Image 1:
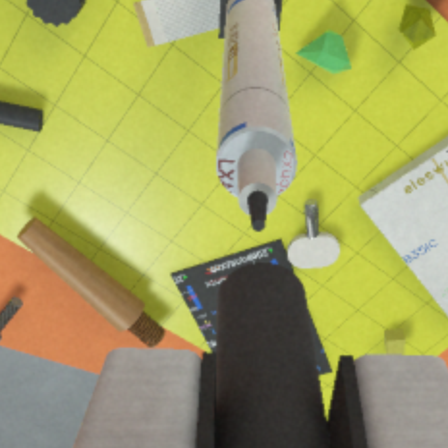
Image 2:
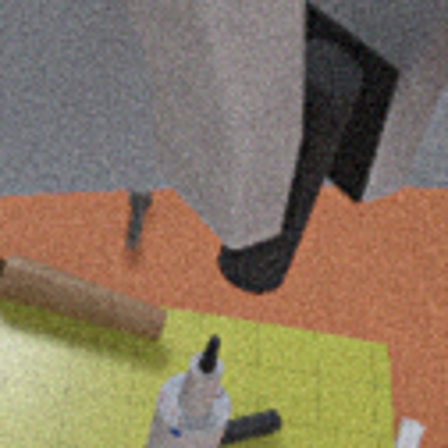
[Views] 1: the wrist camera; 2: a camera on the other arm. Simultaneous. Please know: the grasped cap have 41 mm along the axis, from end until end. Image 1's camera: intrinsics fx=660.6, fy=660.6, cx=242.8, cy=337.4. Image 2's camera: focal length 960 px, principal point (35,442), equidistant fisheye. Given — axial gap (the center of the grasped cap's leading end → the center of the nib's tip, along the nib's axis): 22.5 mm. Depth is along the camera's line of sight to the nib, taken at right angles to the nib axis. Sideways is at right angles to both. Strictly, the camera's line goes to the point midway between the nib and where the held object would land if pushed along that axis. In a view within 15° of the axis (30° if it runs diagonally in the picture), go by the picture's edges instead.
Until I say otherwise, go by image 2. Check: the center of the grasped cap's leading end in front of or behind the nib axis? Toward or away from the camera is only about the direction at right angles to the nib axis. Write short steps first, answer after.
Image 2: leading end at (251,267), nib at (215,339)
Image 1: leading end at (261,299), nib at (258,225)
Let g be the gap along the axis, d the offset away from image 2's camera, and s the offset to the right in image 2
s ≈ 2.1 mm
In image 2 it looks 12.8 mm out along the axis: 0.63 g + 0.78 d - 0.01 s = 12.8
In image 1 it looks 0.0 mm across the axis (right is positive): -0.8 d - 0.6 s = 0.0
Solving: g = 22.3 mm, d = -1.6 mm
Final answer: in front
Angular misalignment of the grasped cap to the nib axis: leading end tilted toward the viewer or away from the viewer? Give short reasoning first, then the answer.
If it were straight, the grasped cap would be seen about 43° from end-on
It's seen about 41° from end-on
Its back end leans 43 - 41 = 2° toward the viewer, so its leading end points away from the viewer
Final answer: away
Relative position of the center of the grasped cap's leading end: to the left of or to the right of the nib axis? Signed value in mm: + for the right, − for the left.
2.1
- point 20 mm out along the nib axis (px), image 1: (261,303)
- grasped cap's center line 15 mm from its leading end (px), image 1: (267,378)
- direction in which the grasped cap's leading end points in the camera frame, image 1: [-0.02, -0.62, 0.79]
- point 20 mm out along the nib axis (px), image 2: (238,266)
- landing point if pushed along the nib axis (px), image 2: (224,350)
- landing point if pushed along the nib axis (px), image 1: (258,210)
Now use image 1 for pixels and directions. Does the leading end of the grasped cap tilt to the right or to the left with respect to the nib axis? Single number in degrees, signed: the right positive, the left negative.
-1
